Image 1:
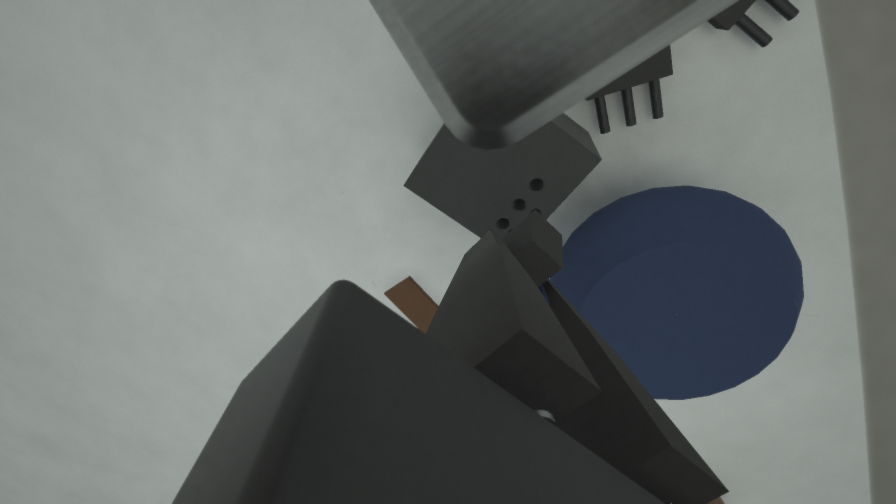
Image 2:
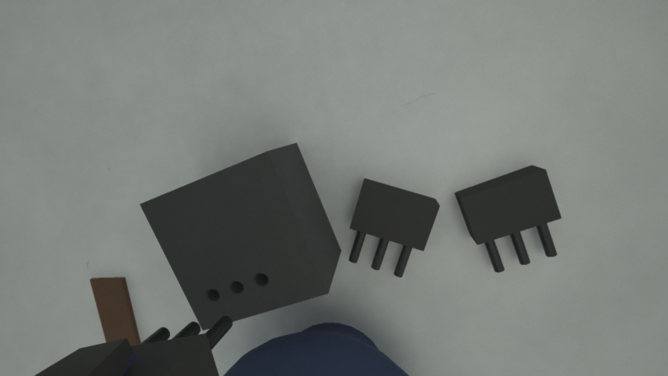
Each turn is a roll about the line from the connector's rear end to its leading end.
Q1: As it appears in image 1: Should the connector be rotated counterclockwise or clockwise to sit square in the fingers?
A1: clockwise
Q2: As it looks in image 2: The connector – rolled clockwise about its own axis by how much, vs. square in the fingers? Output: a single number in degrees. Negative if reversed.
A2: -2
